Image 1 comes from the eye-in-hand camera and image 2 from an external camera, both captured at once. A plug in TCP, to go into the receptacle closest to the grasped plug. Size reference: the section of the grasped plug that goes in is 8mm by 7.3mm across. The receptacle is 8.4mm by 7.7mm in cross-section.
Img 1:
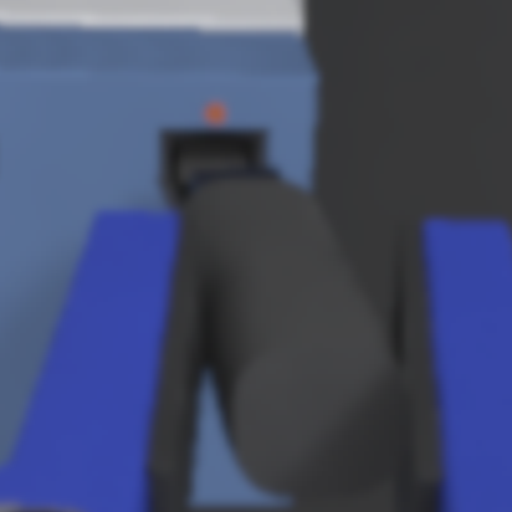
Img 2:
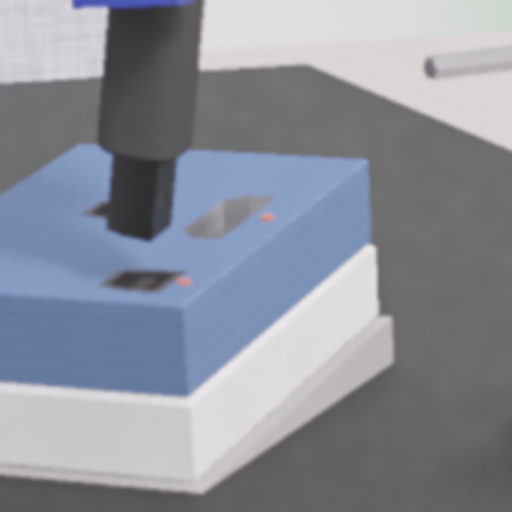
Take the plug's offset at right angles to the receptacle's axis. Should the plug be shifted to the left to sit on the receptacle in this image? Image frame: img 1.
Yes
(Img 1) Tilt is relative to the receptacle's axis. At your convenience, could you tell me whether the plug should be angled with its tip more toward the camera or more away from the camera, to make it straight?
Toward
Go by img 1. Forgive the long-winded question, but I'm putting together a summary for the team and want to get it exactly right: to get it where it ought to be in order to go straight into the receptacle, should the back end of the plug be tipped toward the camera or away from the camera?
Away
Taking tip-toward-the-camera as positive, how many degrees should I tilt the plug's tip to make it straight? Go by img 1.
9 degrees
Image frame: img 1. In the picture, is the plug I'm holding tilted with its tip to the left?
Yes
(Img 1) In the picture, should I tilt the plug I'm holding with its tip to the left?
No
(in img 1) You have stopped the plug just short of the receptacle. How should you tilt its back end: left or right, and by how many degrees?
Left, 2°
